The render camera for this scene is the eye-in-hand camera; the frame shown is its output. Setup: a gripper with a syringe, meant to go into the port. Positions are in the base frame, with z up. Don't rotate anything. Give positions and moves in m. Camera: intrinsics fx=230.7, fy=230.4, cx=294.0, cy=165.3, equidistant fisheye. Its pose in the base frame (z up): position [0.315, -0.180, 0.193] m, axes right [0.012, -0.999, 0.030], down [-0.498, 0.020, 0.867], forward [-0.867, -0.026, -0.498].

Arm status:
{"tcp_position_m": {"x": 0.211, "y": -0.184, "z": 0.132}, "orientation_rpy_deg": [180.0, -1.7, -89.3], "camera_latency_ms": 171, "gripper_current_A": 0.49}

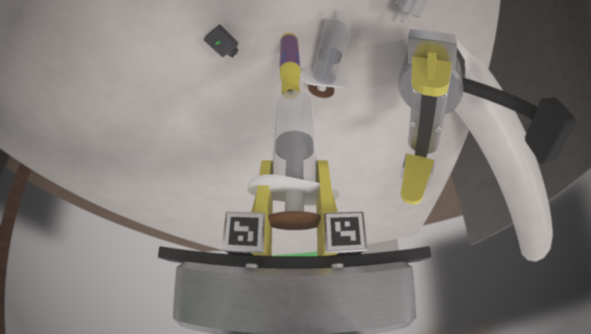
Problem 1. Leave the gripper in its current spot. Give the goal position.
{"x": 0.211, "y": -0.184, "z": 0.132}
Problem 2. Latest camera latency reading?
171 ms
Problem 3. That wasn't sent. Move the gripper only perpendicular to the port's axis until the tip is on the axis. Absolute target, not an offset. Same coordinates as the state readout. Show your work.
Now at {"x": 0.211, "y": -0.184, "z": 0.132}
Move by {"x": -0.003, "y": 0.003, "z": 0.000}
x: 0.211 - 0.003 = 0.208
y: -0.184 + 0.003 = -0.181
z: 0.132 + 0.000 = 0.132
Answer: {"x": 0.208, "y": -0.181, "z": 0.132}
